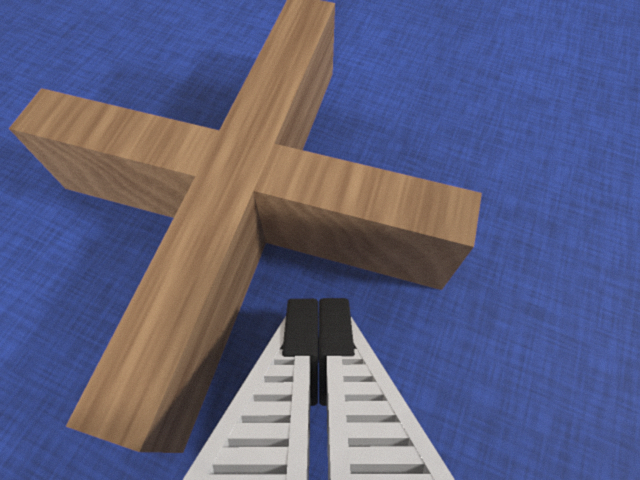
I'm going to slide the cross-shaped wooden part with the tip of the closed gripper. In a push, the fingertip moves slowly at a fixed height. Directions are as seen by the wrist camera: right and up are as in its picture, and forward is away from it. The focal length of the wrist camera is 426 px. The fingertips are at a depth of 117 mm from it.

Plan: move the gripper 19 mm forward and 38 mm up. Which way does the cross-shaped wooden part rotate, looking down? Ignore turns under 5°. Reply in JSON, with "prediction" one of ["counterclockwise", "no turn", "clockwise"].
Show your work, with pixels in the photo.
The push goes from [318, 322] to [319, 192].
In the photo, it goes mostly up.
The center of mass is at [244, 190]. Projected to the push's height, it's at [246, 200].
The push's line passes right of the center of mass.
Pushing up, right of the center of mass, turns it counterclockwise.
Answer: {"prediction": "counterclockwise"}
